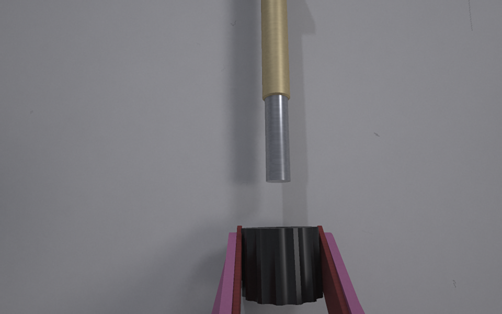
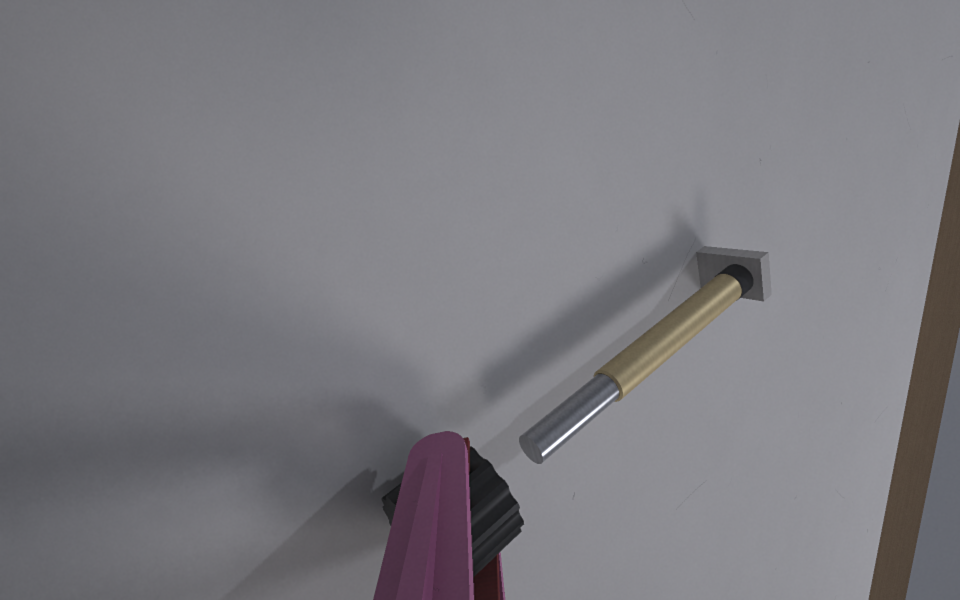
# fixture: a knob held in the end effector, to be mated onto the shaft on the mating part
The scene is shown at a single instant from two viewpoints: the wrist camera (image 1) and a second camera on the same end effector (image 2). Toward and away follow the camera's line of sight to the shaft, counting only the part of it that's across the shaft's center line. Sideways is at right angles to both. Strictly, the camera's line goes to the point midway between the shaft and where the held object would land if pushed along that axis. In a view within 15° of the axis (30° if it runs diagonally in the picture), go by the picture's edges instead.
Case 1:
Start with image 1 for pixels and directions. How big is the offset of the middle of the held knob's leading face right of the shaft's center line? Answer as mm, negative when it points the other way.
0.0
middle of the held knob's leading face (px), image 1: (279, 227)
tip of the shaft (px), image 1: (278, 181)
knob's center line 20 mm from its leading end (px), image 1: (282, 290)
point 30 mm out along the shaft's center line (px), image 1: (280, 272)
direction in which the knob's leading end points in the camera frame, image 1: [-0.02, -0.98, 0.21]
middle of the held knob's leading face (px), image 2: (485, 487)
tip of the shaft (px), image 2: (530, 449)
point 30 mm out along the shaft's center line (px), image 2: (438, 525)
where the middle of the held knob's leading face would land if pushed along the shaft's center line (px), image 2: (530, 449)
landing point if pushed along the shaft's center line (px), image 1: (278, 181)
